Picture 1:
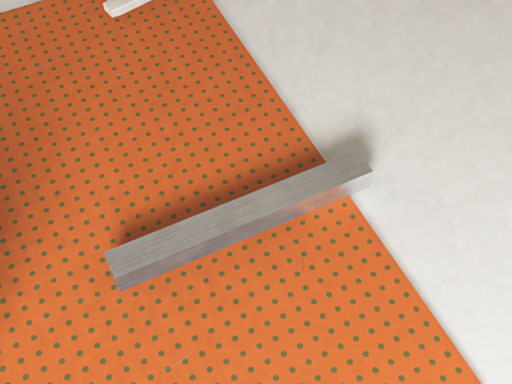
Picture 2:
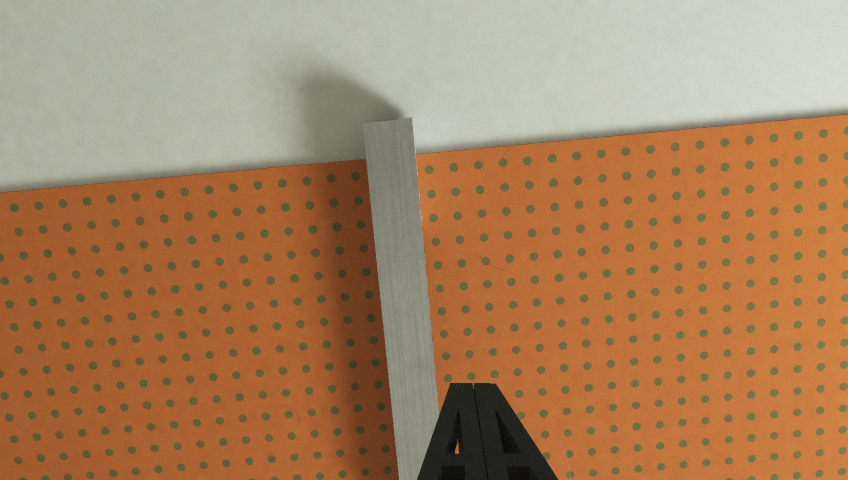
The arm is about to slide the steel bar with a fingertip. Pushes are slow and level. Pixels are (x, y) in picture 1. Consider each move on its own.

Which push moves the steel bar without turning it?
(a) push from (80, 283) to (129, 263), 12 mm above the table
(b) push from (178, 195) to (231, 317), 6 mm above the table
(a)

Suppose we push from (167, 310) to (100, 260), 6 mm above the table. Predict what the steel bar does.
It slides, and turns clockwise by about 10° (seen from above).

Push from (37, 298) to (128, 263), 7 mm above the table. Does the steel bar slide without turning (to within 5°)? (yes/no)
yes

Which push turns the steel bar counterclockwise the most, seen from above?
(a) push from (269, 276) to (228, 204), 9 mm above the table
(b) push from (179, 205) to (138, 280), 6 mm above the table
(b)
